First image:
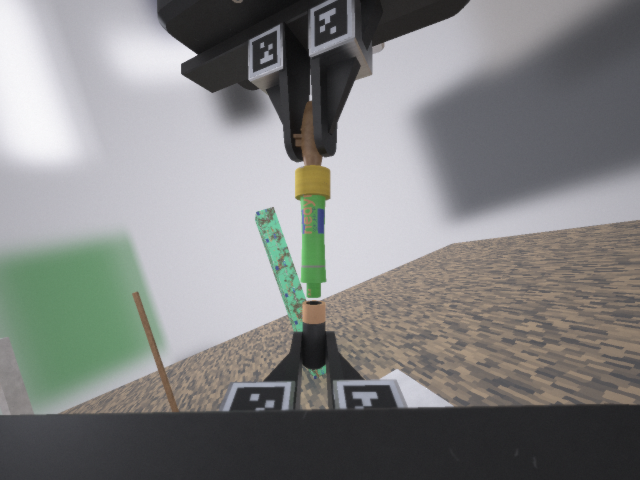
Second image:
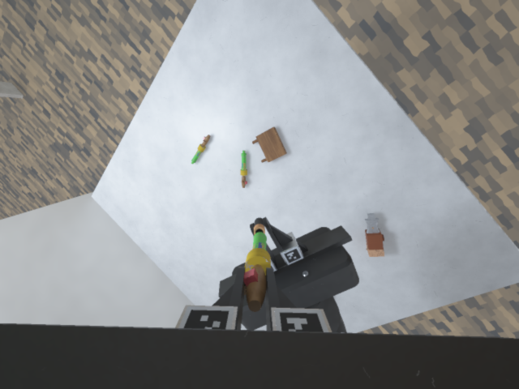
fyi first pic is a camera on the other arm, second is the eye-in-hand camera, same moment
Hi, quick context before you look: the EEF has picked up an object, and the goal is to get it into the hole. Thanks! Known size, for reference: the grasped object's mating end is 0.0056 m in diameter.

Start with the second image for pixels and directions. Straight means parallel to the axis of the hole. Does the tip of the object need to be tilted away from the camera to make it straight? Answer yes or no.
no
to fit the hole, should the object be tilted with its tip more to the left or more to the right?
left
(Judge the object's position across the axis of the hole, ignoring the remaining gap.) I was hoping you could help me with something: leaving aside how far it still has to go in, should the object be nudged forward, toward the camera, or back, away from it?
forward
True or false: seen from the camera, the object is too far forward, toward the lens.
False
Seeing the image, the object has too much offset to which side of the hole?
The right
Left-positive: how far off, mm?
-0.7 mm
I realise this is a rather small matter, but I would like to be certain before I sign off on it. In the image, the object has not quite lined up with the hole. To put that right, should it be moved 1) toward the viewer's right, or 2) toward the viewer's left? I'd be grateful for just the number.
2
